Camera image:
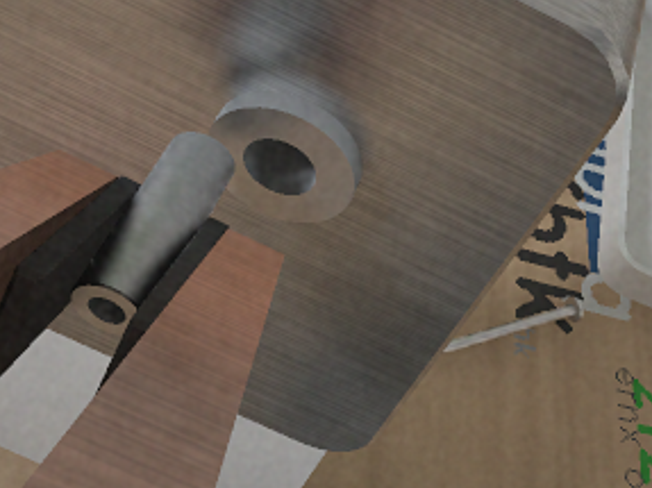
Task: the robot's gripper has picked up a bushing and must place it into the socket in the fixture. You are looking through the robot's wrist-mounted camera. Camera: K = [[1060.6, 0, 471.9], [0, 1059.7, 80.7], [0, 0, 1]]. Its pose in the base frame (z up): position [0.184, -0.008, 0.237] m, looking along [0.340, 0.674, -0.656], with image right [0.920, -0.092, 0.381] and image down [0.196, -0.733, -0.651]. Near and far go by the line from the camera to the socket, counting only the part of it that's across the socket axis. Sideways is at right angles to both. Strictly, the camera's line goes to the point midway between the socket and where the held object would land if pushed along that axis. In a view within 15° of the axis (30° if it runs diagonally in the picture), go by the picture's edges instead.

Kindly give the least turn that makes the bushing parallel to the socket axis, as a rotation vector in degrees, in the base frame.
[0, 0, 0]

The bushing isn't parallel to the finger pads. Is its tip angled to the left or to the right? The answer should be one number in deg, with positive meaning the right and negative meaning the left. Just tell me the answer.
0

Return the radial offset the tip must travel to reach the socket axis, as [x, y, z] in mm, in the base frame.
[6.5, -2.4, -0.5]

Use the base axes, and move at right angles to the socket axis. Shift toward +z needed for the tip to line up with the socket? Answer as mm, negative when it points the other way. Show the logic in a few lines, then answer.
Move to the right ≈ 7.0 mm, along [0.93, -0.35, -0.10]
Move away from the viewer ≈ -0.2 mm, along [-0.09, 0.03, -1.00]
z: 7.0 × -0.1 + -0.2 × -1.0 = -0.5 mm
Final answer: -0.5

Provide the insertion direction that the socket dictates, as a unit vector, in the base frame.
[0.35, 0.94, 0.00]

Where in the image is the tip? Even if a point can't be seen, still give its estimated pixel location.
(202, 158)

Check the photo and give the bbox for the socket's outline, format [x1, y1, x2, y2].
[243, 138, 315, 195]

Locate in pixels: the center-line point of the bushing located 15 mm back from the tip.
(129, 274)

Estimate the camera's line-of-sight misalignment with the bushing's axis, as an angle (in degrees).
51°

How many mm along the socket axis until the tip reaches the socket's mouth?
3.5 mm

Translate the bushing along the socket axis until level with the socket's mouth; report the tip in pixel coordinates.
(217, 134)

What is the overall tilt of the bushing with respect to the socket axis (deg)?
0°
